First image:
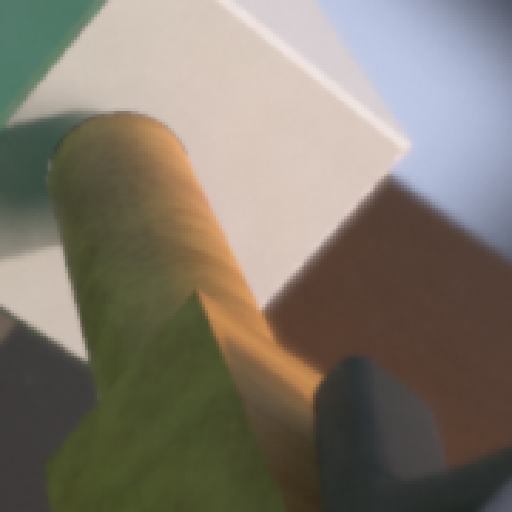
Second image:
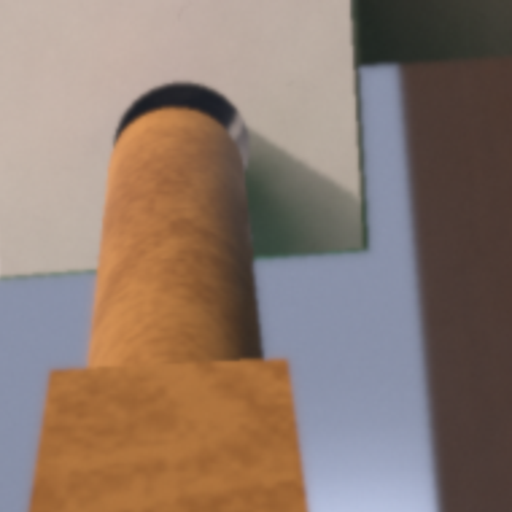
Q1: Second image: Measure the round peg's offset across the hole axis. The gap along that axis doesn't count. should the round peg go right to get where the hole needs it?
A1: yes
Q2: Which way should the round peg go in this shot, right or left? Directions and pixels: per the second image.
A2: It should go right.
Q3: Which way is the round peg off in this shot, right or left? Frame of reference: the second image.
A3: It's off to the left.
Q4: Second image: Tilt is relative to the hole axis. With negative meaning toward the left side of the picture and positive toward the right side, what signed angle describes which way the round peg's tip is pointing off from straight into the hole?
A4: +3°
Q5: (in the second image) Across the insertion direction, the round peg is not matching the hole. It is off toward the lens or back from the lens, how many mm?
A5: Back from the lens, 1 mm.
